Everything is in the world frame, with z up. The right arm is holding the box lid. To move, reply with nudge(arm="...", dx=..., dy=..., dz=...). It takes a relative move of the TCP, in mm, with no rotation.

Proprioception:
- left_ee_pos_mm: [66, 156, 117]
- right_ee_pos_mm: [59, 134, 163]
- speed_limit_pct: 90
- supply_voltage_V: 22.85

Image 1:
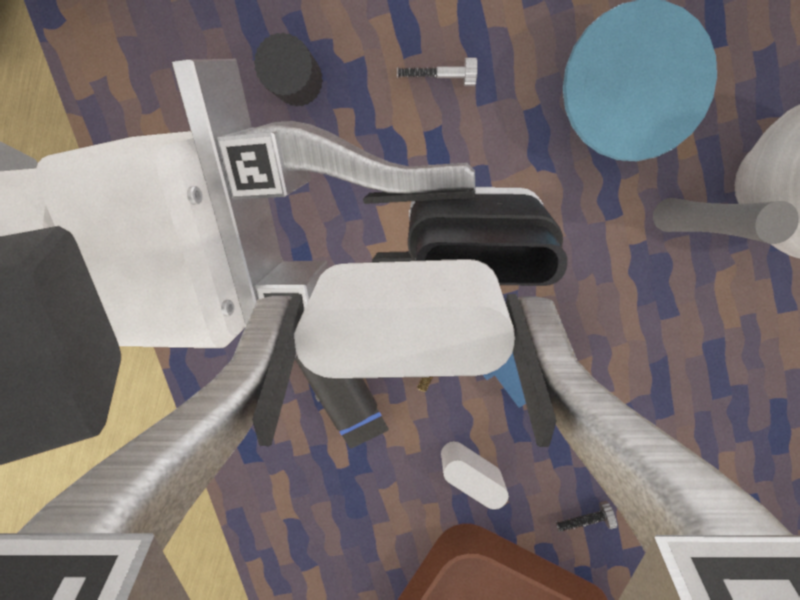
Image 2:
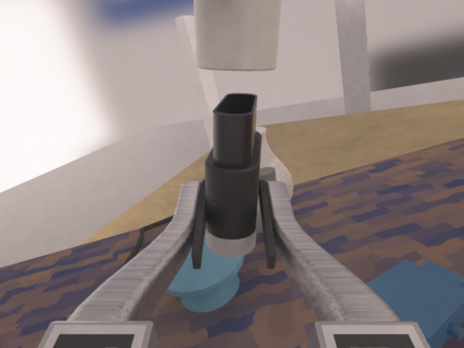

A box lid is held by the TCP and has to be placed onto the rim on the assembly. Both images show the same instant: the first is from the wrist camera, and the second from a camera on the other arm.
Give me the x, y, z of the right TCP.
[59, 134, 163]
